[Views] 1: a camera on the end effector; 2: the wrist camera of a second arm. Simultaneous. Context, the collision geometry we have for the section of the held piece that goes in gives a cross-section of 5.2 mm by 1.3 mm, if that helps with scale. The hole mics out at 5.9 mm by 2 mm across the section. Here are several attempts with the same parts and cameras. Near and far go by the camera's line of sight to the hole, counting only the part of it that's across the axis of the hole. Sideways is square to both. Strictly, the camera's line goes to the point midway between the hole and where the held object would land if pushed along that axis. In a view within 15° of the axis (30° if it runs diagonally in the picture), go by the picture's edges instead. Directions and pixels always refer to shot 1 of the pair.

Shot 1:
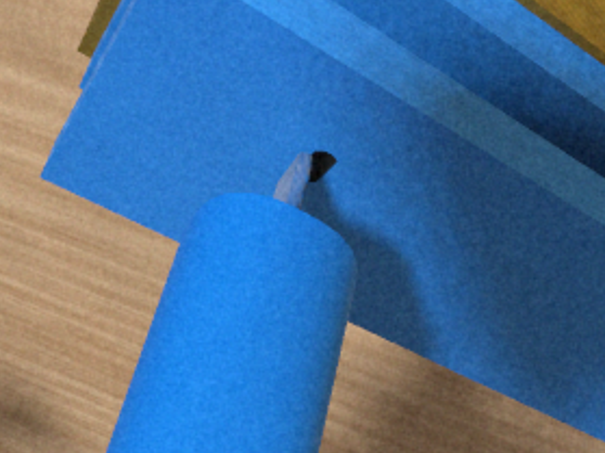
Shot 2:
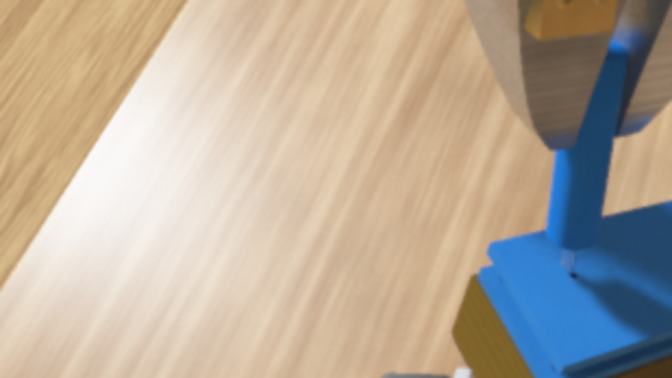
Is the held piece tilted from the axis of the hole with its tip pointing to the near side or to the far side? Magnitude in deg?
17° to the far side

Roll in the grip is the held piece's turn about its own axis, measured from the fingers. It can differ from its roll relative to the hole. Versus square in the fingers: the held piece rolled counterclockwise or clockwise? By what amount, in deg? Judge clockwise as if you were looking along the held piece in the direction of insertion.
0°

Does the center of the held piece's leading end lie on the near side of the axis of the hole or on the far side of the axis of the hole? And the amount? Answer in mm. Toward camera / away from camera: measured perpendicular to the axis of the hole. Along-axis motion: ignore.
0 mm

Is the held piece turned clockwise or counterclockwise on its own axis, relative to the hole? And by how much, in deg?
0°

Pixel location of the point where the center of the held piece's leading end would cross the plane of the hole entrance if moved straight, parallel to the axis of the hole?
[300, 157]

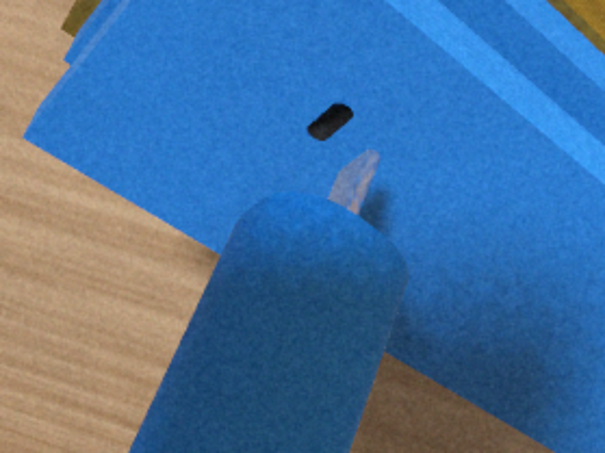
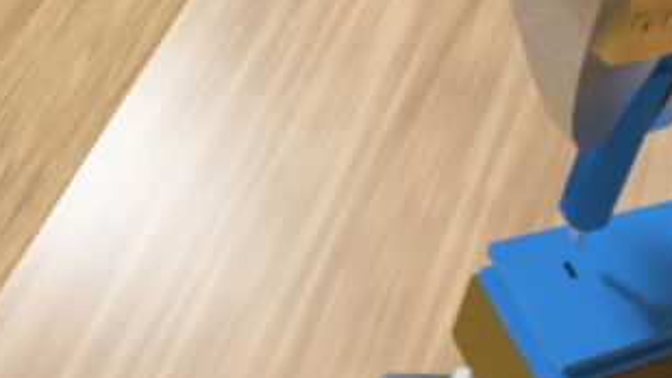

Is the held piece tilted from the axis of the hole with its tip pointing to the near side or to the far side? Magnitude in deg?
1° to the far side

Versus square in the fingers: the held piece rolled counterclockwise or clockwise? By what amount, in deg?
8° clockwise

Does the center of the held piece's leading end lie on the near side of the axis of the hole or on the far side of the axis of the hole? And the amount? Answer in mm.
4 mm to the near side

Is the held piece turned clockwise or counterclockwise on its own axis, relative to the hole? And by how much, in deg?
1° clockwise

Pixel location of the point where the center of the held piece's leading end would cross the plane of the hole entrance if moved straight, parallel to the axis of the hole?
[378, 106]

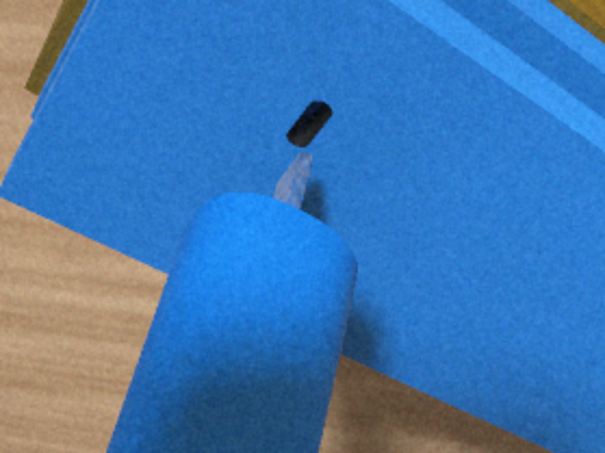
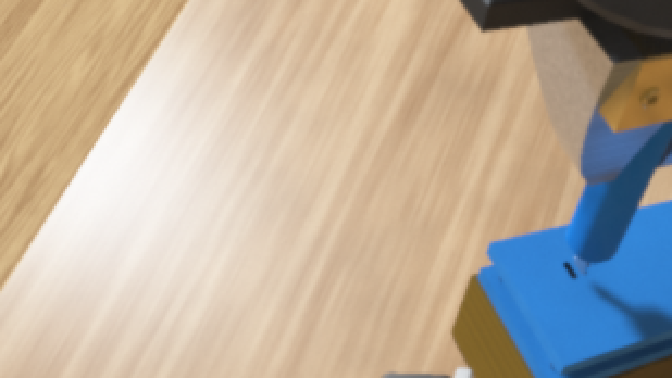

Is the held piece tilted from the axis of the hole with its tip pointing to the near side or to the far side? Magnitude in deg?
1° to the far side

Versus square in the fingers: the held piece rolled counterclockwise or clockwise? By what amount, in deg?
0°

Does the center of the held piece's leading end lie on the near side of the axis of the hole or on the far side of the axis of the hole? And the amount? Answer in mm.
2 mm to the far side

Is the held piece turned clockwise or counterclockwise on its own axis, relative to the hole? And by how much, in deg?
1° counterclockwise

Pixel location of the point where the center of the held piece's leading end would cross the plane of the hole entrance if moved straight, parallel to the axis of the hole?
[301, 143]
